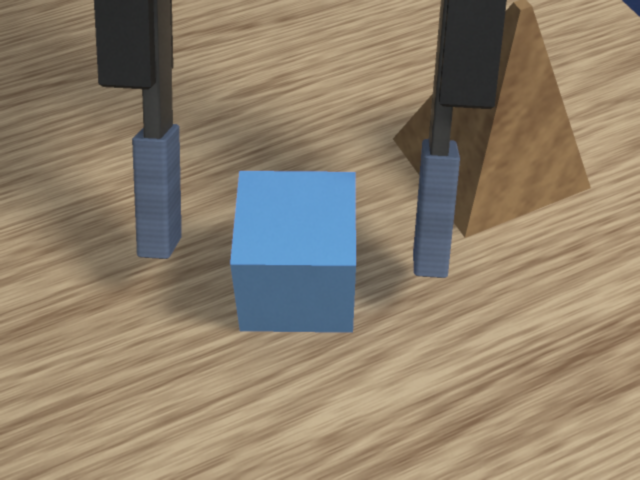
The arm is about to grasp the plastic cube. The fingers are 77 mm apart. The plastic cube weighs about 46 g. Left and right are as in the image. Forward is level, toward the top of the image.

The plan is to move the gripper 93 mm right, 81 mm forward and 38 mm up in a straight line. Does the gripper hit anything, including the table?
Yes.
